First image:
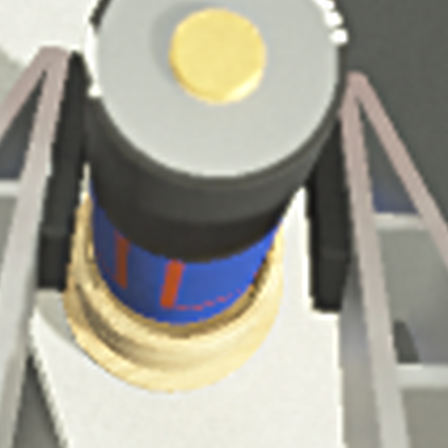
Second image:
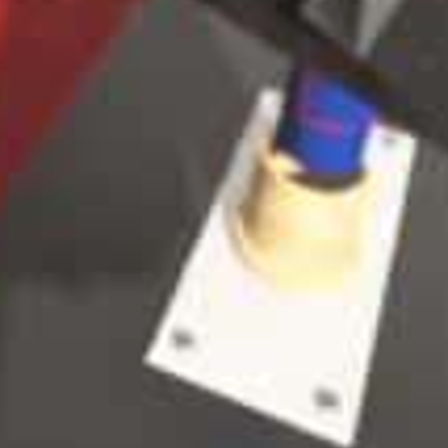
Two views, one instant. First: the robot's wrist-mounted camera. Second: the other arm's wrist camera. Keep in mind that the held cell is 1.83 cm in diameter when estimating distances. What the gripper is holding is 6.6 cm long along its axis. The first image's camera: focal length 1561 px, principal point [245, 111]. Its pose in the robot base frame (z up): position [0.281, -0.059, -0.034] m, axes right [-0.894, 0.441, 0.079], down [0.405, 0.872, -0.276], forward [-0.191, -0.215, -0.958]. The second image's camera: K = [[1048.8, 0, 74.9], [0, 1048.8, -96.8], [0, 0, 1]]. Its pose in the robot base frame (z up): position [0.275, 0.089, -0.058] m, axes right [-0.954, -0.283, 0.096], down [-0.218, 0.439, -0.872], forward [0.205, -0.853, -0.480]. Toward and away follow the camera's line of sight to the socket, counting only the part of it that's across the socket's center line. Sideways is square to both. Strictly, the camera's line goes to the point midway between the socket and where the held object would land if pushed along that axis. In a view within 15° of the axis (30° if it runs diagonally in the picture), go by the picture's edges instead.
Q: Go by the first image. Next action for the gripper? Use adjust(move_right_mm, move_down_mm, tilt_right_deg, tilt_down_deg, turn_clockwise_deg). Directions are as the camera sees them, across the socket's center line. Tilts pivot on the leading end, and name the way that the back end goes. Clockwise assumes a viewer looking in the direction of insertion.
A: adjust(0.3, -0.3, 0, 0, 0)
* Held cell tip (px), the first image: [177, 240]
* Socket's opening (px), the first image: [179, 244]
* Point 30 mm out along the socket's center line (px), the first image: [191, 181]
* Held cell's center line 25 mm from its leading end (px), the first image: [188, 189]
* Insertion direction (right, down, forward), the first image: [-0.08, 0.28, 0.96]
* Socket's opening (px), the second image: [316, 156]
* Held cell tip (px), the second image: [318, 144]
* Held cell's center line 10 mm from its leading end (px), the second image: [328, 106]
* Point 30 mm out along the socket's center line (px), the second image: [348, 38]
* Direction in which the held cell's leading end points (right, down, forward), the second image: [-0.09, 0.87, 0.48]
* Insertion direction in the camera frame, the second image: [-0.10, 0.87, 0.48]
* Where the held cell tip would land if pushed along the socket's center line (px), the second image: [314, 156]
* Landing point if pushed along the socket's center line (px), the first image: [176, 246]
